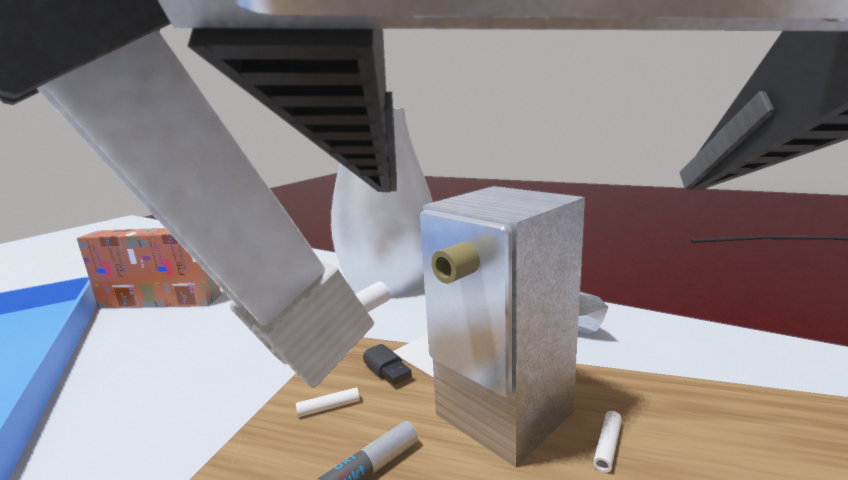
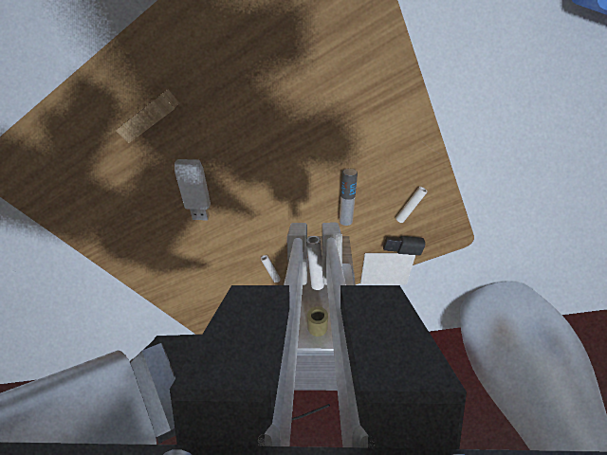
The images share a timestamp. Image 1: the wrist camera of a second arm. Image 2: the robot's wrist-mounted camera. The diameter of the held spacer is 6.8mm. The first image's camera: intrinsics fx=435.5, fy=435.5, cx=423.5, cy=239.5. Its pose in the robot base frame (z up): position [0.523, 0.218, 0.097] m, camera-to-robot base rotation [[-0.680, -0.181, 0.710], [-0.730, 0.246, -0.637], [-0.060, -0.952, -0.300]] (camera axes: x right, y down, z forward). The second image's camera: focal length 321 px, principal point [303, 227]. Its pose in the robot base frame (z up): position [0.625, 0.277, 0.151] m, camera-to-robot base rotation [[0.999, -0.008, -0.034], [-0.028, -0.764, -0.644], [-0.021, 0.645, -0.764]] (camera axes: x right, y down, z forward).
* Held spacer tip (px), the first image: [382, 291]
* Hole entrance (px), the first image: [443, 267]
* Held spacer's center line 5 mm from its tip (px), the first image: [370, 298]
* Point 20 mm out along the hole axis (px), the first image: [400, 284]
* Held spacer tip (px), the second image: [317, 285]
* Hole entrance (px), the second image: [317, 315]
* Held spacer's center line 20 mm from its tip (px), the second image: [314, 256]
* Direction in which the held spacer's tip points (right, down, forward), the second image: [0.10, 0.81, 0.58]
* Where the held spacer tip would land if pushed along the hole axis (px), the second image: [317, 315]
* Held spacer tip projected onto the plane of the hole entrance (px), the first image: [443, 267]
